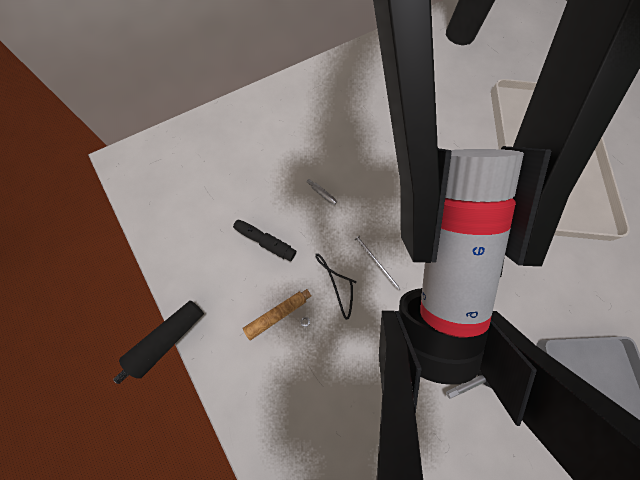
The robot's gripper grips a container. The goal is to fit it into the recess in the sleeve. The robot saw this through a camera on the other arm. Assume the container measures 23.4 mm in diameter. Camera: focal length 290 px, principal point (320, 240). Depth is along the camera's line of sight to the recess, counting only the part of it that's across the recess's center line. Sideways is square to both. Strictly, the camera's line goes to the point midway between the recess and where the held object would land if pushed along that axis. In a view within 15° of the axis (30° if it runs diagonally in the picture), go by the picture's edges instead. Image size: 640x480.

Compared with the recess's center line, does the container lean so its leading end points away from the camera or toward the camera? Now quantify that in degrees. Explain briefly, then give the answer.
Leading end at (452, 319)
50 mm back along its center line: (473, 186)
If it were straight, that would be at (476, 184)
The difference has a component of 1.2 px toward the camera
At about 0.48 px/mm, that's 1.2 / 0.48 = 2.5 mm
Its rear end leans asin(2.5 / 50) = 3° that way, so its leading end points away from the camera
Answer: Away, 3°

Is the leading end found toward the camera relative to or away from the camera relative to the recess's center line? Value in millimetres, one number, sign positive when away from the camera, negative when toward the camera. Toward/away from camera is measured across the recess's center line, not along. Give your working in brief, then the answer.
Leading end at (452, 319), recess at (442, 308)
Gap along the axis ≈ 1.3 mm
Pushed straight in, it lands at (452, 322)
Its miss has a component of 11.4 px toward the camera
Scale that way ≈ 1.37 px/mm
Offset = 11.4 / 1.37 = 8.3 mm
Answer: -8.3
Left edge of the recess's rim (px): (408, 300)
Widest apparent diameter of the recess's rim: 74 px
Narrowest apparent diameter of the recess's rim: 35 px
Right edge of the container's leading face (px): (482, 326)
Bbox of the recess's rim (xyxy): [407, 291, 480, 329]
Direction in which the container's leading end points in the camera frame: [0.04, 0.93, 0.38]
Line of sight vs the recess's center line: 59°
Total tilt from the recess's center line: 3°
